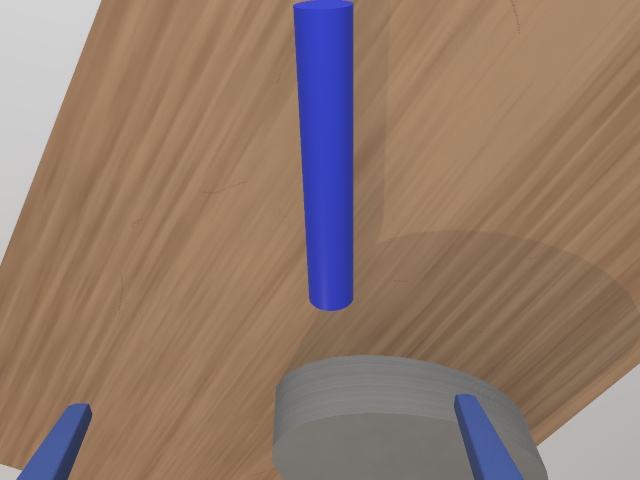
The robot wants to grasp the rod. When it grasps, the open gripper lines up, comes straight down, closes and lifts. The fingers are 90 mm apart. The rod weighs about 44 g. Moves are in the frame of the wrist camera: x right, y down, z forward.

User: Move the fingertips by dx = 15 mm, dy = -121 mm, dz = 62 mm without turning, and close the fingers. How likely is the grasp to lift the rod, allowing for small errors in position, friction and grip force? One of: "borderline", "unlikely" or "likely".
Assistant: borderline
